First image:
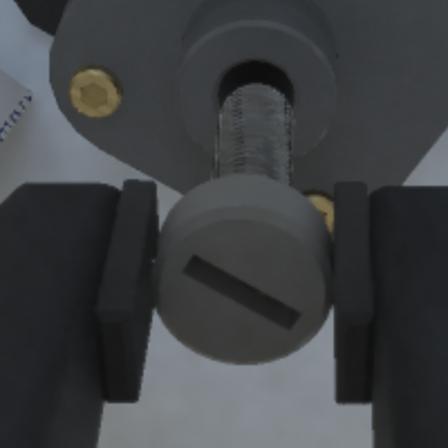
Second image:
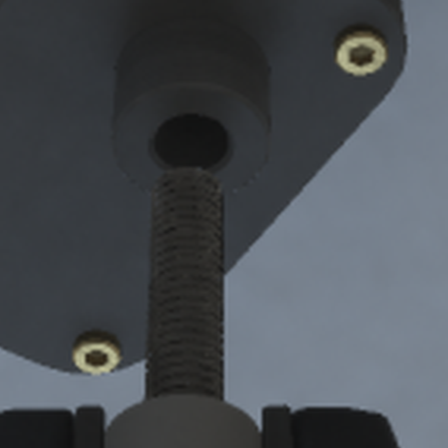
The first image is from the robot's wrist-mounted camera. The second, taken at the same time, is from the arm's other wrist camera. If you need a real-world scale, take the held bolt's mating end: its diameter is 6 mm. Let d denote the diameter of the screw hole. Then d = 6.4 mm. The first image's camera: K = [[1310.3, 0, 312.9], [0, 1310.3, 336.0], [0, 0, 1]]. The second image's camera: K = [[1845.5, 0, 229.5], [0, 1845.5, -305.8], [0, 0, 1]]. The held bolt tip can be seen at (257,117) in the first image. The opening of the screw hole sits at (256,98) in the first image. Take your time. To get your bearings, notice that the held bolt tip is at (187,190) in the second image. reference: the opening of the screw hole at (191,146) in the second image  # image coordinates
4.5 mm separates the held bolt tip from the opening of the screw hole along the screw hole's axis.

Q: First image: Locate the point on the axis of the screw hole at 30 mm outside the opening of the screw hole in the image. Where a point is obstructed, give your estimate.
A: (240,308)
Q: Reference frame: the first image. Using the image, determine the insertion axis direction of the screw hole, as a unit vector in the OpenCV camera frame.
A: [0.00, -0.60, 0.80]
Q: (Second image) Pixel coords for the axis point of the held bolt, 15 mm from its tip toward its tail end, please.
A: (185,346)
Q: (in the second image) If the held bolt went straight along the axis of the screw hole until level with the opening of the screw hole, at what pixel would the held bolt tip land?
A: (188,151)
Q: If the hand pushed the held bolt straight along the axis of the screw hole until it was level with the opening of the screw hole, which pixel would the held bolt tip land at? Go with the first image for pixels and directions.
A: (258,92)
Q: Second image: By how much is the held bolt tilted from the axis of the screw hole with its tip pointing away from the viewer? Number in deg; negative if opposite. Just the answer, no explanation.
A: -4.8
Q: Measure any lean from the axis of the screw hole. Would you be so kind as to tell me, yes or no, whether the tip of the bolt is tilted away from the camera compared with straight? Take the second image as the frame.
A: No
